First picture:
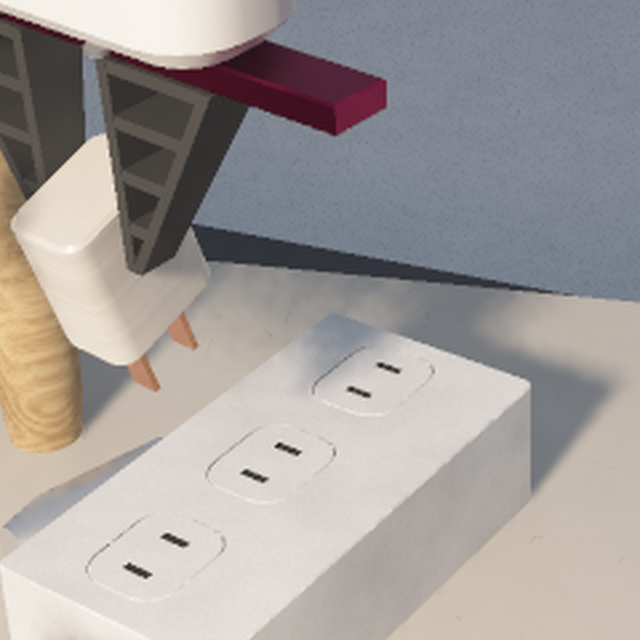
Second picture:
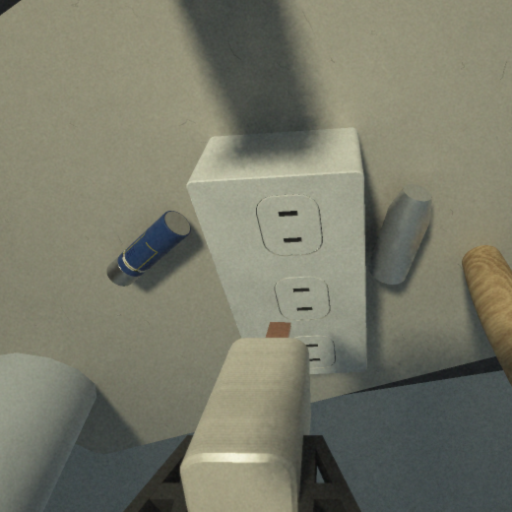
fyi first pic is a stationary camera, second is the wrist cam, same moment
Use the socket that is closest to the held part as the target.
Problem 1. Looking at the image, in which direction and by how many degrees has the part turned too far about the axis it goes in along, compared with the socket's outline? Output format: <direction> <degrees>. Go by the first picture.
clockwise 4
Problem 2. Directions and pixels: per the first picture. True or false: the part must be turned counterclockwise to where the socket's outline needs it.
True
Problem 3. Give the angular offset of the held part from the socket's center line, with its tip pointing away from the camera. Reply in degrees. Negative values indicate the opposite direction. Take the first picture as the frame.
14
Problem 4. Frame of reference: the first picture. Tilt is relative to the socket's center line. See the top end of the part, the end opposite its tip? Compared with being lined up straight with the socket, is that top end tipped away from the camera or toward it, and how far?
Toward the camera, 14 degrees.
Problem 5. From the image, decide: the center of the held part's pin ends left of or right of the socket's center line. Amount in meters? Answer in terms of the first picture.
right, 0.0066 m
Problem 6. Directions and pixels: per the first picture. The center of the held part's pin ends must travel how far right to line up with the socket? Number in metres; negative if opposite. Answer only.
-0.0066
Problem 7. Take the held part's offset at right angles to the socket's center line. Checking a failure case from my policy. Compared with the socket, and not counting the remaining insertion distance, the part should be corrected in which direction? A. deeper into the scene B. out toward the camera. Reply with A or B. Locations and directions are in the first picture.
B
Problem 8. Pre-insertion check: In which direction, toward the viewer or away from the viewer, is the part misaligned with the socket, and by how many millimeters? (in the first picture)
Away from the viewer, 5.9 mm
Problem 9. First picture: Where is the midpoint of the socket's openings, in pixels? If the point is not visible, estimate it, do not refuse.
(156, 555)
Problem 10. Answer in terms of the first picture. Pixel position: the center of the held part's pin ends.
(167, 365)
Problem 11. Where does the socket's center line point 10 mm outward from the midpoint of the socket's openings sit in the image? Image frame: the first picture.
(152, 519)
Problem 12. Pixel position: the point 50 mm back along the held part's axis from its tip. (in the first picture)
(90, 201)
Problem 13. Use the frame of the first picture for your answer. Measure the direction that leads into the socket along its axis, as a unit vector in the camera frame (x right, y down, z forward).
[0.05, 0.87, 0.50]
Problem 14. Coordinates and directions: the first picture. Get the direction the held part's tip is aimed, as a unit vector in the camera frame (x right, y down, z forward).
[0.25, 0.67, 0.70]
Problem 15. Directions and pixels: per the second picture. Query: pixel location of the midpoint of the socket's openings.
(290, 227)
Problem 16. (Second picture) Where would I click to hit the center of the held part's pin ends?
(281, 341)
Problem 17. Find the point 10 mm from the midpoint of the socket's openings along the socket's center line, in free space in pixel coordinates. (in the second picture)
(288, 244)
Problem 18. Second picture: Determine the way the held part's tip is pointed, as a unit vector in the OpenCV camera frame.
[0.01, -0.36, 0.93]
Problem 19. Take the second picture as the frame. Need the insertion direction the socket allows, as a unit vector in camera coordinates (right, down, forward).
[-0.01, -0.65, 0.76]
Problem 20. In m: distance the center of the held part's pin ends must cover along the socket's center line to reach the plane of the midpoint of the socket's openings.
0.0453 m
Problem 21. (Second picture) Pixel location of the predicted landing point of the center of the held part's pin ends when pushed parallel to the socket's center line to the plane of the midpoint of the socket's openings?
(292, 244)
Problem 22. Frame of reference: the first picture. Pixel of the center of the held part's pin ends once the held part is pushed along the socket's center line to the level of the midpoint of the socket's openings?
(184, 535)
